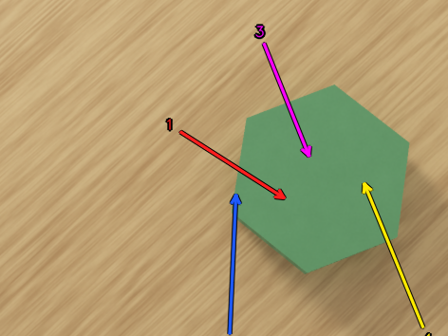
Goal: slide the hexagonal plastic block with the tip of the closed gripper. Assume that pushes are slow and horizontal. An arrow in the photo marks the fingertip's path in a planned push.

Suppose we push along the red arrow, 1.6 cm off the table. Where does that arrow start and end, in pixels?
From [180, 132] to [283, 197]

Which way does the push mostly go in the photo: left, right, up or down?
right

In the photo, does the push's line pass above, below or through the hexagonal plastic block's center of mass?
Below it

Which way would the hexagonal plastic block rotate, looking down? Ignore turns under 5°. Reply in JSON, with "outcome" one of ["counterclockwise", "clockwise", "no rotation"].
{"outcome": "counterclockwise"}
